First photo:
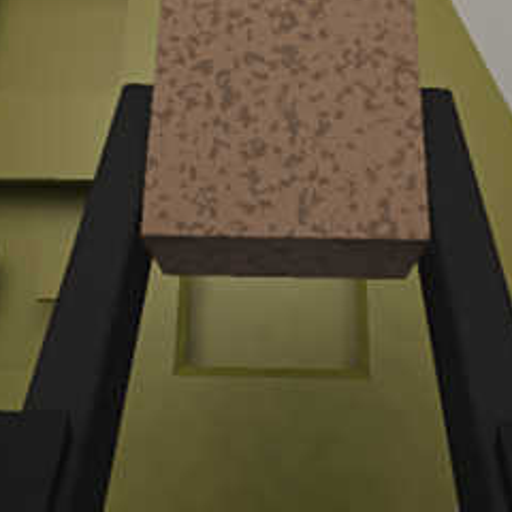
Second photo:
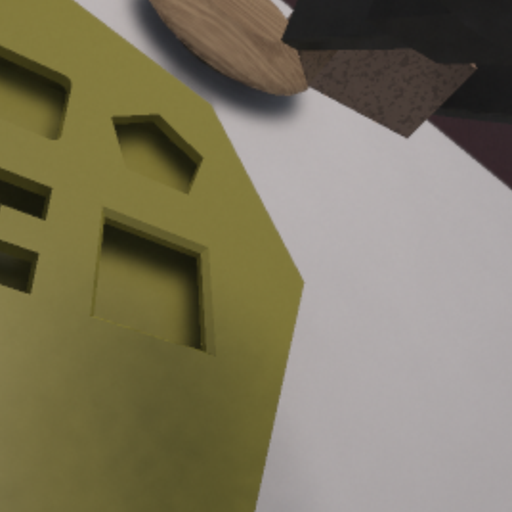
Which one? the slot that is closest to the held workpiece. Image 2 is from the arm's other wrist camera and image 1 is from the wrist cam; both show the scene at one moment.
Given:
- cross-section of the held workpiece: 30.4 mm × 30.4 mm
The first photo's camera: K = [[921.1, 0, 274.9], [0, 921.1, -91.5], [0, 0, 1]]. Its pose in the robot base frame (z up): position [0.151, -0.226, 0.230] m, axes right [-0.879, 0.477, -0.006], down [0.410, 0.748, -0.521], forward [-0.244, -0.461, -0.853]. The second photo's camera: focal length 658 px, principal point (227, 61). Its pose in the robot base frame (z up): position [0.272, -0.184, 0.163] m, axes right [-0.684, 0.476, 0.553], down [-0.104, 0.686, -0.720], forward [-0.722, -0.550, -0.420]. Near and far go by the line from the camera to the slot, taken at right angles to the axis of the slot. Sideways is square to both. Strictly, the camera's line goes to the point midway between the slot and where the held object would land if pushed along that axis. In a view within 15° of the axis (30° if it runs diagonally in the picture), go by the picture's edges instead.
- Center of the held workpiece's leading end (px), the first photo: (285, 158)
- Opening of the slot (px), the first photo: (273, 273)
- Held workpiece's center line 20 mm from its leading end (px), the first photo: (286, 108)
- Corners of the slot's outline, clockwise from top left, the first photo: (194, 186), (355, 189), (360, 368), (183, 365)
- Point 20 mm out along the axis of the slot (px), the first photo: (272, 254)
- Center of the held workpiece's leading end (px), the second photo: (344, 76)
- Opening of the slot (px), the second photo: (156, 277)
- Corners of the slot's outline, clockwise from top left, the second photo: (107, 212), (204, 250), (209, 348), (97, 311)
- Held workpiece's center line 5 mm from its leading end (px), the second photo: (357, 62)
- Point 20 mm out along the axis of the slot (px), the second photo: (191, 237)
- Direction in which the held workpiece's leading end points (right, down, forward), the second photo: [-0.55, 0.72, 0.42]
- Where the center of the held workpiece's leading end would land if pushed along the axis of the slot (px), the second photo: (163, 281)
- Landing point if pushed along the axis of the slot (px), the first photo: (284, 276)
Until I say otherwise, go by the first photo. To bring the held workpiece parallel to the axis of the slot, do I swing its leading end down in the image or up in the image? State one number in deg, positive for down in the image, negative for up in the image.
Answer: 0
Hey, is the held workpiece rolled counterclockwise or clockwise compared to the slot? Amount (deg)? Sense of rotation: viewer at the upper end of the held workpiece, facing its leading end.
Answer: 0 degrees
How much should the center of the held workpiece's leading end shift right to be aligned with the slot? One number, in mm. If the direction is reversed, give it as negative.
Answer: -2.5
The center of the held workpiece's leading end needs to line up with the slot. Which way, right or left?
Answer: Left
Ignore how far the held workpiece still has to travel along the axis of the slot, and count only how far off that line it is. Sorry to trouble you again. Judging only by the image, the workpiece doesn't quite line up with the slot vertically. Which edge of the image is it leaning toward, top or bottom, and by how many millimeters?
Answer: Bottom, 0.7 mm
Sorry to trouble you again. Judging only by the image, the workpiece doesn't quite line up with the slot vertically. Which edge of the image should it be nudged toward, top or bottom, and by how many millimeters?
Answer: Top, 0.7 mm
